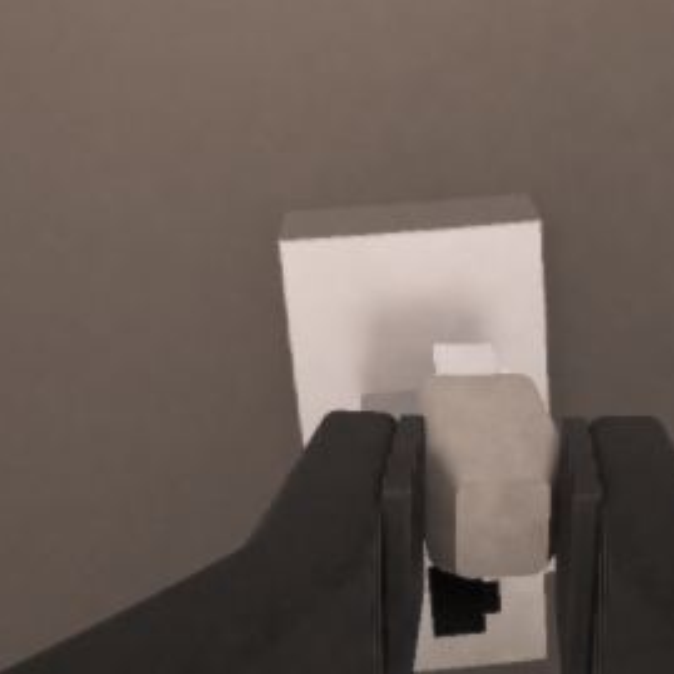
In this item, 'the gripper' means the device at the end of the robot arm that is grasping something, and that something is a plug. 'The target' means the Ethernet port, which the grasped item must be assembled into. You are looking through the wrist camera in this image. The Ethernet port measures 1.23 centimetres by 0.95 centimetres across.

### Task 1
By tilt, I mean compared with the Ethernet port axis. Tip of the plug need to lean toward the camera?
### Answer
Yes

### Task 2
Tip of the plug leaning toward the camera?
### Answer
No

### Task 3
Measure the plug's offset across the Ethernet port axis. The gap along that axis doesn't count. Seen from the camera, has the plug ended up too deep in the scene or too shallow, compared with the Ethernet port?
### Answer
Too shallow

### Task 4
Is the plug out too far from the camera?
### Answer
No

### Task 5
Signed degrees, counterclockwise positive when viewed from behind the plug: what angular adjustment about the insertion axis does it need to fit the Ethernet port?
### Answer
+4.8

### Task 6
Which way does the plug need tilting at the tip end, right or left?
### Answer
Right

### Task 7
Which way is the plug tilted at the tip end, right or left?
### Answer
Left

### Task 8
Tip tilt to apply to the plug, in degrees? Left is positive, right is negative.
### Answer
-1.8°

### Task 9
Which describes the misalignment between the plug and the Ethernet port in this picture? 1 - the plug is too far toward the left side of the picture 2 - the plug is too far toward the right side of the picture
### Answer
2

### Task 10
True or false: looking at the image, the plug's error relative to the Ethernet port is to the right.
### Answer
True
